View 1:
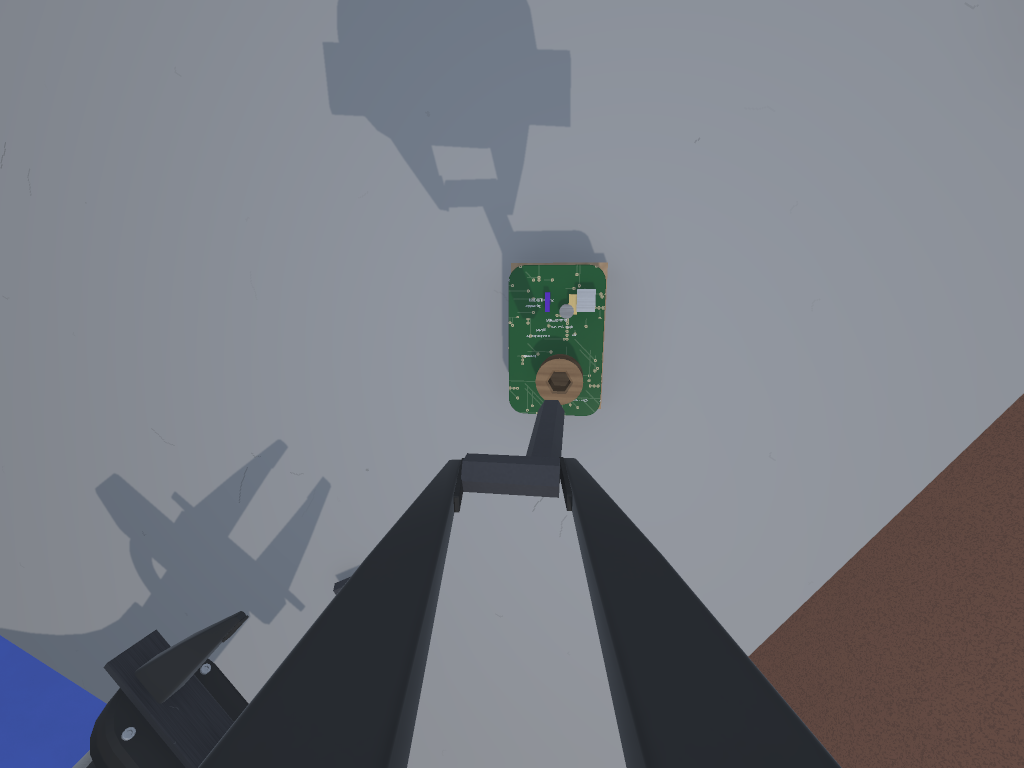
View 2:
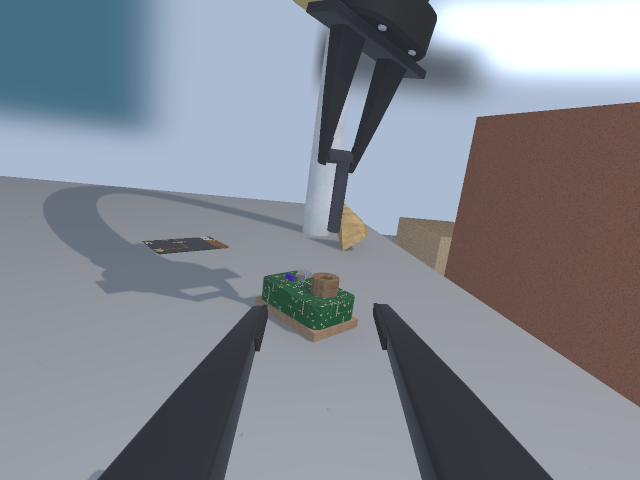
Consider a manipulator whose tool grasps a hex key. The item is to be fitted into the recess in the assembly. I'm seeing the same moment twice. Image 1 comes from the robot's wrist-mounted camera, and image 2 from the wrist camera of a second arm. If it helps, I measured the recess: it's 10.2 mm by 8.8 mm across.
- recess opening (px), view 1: (559, 382)
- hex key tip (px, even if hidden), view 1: (551, 410)
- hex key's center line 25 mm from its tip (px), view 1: (547, 435)
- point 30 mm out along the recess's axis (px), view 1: (555, 400)
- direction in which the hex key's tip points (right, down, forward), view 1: [0.14, -0.24, 0.96]
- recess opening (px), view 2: (326, 277)
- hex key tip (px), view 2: (333, 231)
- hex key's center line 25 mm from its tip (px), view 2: (338, 197)
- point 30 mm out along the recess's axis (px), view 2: (331, 238)
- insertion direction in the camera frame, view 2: [-0.12, 0.97, 0.23]
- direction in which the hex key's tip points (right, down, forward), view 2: [-0.14, 0.96, 0.23]
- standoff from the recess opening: 36 mm
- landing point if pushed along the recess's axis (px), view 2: (327, 278)
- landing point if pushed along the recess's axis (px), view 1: (556, 386)
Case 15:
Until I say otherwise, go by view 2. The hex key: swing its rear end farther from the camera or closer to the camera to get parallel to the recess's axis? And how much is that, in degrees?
0 deg
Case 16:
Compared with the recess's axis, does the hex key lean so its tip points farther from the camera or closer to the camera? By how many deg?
0 deg
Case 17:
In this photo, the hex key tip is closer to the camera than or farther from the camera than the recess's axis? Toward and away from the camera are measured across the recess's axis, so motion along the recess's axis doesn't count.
closer
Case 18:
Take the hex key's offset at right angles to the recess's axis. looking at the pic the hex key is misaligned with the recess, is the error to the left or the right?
to the right
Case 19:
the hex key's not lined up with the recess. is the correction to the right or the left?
to the left
